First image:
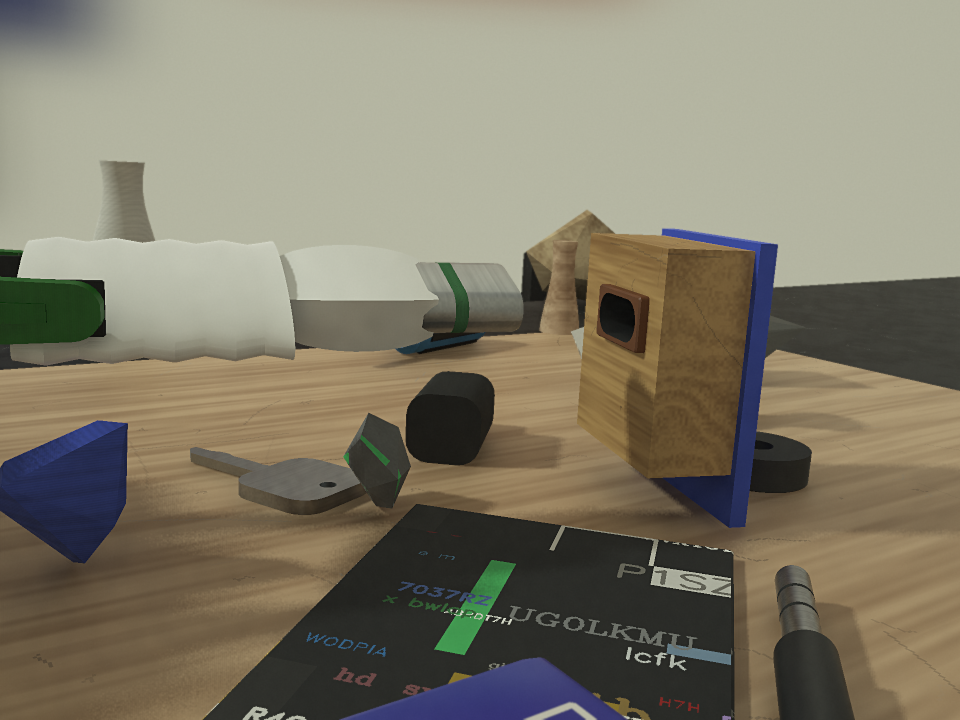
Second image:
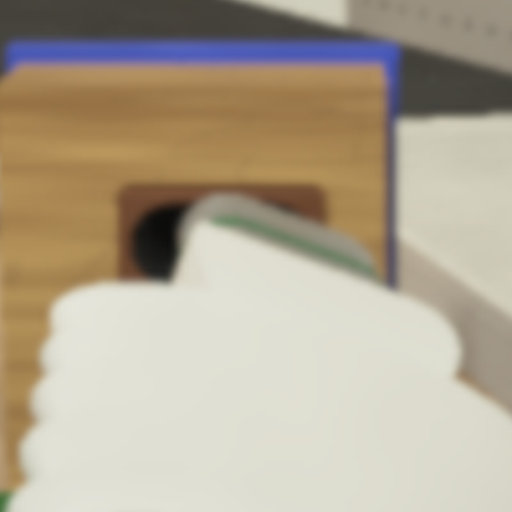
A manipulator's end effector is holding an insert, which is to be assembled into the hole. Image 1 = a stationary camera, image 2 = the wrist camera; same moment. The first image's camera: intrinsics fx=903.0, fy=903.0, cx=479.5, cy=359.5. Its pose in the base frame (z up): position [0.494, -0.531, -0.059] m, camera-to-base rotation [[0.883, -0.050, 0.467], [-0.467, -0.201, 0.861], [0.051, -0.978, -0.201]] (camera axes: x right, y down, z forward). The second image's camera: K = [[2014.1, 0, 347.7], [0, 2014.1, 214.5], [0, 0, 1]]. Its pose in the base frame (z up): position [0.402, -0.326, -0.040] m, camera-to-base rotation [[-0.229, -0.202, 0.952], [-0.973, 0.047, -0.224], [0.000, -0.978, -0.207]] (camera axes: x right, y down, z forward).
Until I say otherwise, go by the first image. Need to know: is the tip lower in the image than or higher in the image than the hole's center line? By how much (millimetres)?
Higher, 4.2 mm

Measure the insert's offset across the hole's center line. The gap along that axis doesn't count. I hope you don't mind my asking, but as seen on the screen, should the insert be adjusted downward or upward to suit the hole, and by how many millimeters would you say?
Downward, 4.2 mm

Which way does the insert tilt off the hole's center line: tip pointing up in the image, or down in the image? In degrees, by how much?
Up, 1°

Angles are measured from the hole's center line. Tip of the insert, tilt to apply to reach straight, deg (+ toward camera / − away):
5°

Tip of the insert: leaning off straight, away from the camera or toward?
Away

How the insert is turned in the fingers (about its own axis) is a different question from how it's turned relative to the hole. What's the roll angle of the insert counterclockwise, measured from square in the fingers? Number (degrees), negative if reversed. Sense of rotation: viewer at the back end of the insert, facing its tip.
-22

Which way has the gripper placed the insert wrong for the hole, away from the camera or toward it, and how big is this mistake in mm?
Toward the camera, 8.1 mm.

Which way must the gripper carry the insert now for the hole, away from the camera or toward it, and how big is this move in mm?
Away from the camera, 8.1 mm.

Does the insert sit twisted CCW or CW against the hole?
It sits twisted 22° CW.

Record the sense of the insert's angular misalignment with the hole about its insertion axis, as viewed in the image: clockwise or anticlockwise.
clockwise

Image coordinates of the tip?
(507, 296)

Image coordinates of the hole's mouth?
(616, 316)

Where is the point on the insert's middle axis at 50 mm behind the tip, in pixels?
(271, 296)

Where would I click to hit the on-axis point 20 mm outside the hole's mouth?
(534, 316)

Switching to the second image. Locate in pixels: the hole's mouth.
(221, 245)

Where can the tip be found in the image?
(277, 257)

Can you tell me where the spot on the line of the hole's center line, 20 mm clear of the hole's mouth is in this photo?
(209, 288)

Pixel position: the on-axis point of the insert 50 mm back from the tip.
(313, 412)

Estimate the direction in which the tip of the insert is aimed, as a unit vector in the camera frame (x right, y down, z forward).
[-0.09, -0.21, 0.97]

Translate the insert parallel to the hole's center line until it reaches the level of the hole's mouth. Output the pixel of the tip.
(286, 198)

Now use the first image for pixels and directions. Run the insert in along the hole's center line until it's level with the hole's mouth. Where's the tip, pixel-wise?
(631, 298)

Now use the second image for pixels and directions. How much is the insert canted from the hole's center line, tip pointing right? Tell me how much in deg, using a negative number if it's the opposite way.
-5

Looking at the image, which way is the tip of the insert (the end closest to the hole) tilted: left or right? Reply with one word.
left

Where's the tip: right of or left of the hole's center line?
Right

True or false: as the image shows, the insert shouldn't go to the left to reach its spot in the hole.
False
